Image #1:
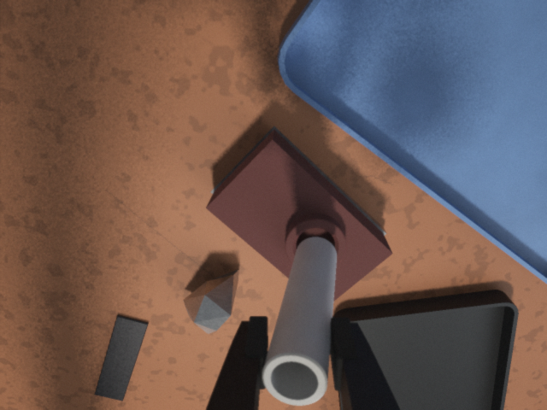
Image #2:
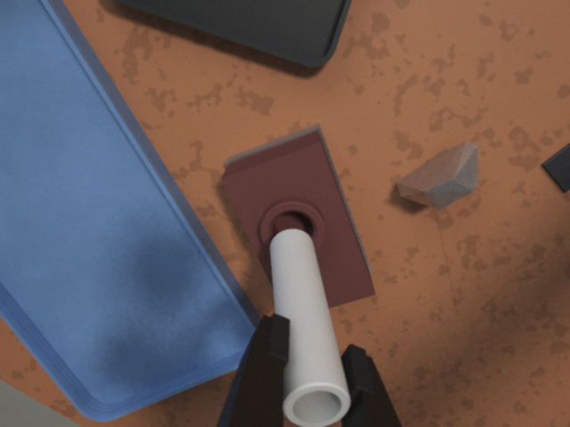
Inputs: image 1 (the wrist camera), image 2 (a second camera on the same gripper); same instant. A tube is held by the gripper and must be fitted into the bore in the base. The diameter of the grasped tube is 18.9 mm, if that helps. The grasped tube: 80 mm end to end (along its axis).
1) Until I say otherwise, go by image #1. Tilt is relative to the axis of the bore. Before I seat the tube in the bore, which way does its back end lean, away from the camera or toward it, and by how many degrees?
Toward the camera, by 3.1 degrees.
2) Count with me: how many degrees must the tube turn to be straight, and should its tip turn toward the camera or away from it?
3.1 degrees, toward the camera.
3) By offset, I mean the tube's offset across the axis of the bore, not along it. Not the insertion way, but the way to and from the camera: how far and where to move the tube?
1.6 mm farther from the camera
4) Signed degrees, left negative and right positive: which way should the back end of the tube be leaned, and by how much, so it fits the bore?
+7.5°
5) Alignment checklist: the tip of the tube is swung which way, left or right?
right
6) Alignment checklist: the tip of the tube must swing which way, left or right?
left
